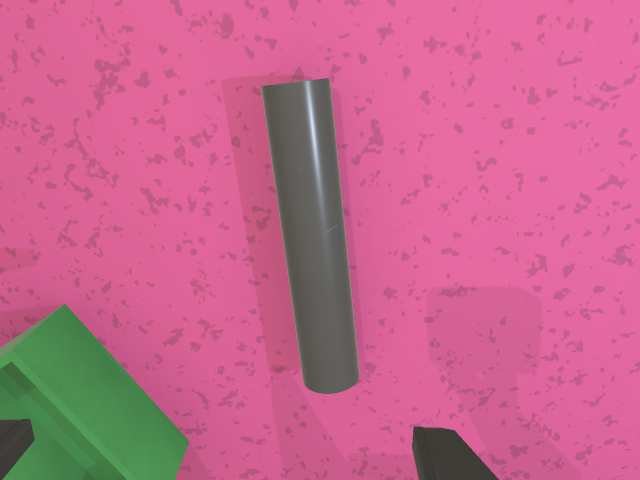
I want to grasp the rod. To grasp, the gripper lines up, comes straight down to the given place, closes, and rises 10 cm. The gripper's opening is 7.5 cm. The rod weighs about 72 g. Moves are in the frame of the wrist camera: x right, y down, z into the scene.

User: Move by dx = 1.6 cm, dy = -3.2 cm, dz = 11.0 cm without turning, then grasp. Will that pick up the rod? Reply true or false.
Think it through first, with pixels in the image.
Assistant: Open fingertips: (222, 252) and (401, 254)
Their height above the table: 2.4 cm
Way in: clear.
The fingers overlap it by 0.4 cm from their tips.
They meet a corner or a slope.
That's too steep for friction to hold.
Answer: false
